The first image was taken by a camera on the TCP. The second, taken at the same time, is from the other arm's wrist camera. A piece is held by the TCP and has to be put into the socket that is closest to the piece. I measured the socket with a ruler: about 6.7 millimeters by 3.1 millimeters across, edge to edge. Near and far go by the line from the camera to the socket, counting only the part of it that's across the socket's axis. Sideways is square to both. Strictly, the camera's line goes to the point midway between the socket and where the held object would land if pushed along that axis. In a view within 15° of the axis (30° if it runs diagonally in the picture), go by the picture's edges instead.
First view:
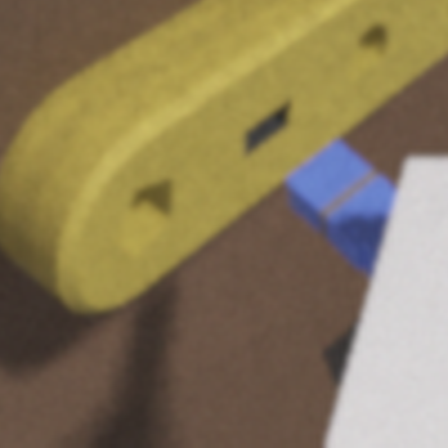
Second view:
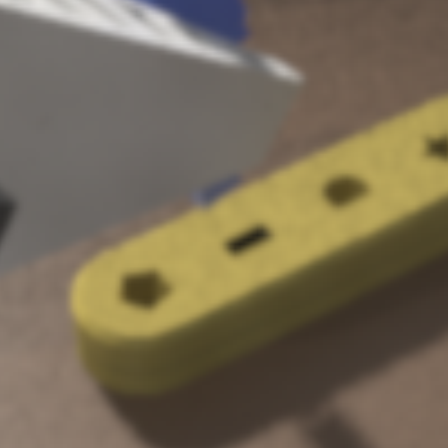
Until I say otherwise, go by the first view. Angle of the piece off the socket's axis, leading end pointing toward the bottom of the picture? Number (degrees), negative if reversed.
-6
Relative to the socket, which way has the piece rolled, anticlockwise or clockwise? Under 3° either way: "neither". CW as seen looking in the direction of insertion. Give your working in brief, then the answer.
Across its leading end, its midline runs from [286, 191] to [337, 151]
Matched to the socket, that would run from [286, 186] to [337, 156]
So it's rolled about 9° anticlockwise
=> Anticlockwise
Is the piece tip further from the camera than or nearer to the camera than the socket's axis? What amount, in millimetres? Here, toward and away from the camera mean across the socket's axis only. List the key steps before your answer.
The first view: leading end at [312, 171], socket at [267, 128]
The second view: leading end at [216, 192], socket at [248, 239]
Let g be the gap along the axis, d the offset away from the first view's camera, and s the offset downward in the first view
s ≈ 1.0 mm
In the first view it looks 5.7 mm out along the axis: 0.86 g + 0.52 d = 5.7
In the second view it looks -4.1 mm across the axis (right is positive): 0.97 d - 0.23 s = -4.1
Solving: g = 9.0 mm, d = -4.0 mm
=> 4.0 mm nearer
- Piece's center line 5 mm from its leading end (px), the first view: [346, 201]
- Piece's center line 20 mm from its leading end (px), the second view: [195, 87]
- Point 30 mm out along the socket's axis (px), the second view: [248, 70]
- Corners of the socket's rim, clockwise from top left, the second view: [220, 242], [262, 223], [275, 236], [233, 256]
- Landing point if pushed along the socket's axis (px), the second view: [217, 240]
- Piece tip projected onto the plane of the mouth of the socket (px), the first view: [244, 126]
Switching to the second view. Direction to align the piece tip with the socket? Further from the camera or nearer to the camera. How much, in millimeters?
0.0 mm
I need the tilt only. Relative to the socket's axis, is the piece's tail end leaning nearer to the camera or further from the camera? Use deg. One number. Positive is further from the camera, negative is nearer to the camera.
-5
